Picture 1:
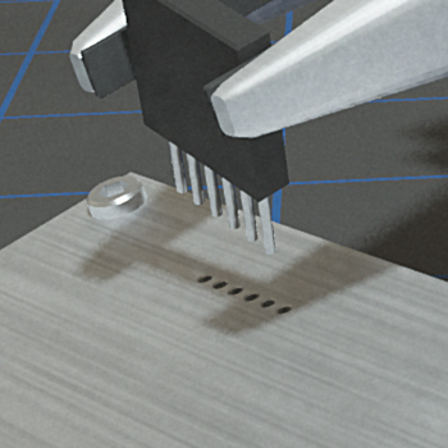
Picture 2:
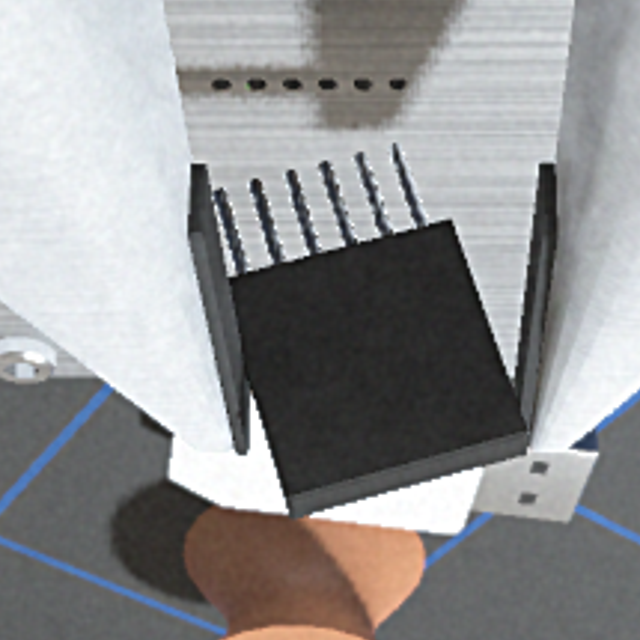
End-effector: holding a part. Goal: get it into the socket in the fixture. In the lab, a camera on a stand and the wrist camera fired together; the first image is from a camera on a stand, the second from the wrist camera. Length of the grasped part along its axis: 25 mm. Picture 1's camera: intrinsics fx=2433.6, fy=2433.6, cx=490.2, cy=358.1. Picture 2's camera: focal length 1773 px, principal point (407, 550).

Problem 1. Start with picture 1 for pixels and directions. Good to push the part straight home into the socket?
No. Swing the part's back end 8° to the left and 15° away from the viewer, pivoting on its leading end. Shift the part 0.7 mm to the left. Then guide it straight in.
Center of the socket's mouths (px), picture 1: (243, 293)
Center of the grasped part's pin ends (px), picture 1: (226, 219)
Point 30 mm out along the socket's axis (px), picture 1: (141, 4)
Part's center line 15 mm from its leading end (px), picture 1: (205, 89)
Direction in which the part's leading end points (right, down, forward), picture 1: [0.04, 0.72, 0.69]
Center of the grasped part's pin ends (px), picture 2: (307, 169)
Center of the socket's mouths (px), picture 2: (309, 85)
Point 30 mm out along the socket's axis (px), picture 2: (300, 468)
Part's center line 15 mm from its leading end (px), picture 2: (367, 352)
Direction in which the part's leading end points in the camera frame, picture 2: [-0.29, -0.89, 0.35]
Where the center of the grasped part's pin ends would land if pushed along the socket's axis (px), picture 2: (309, 78)
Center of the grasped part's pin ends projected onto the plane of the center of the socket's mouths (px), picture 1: (250, 289)
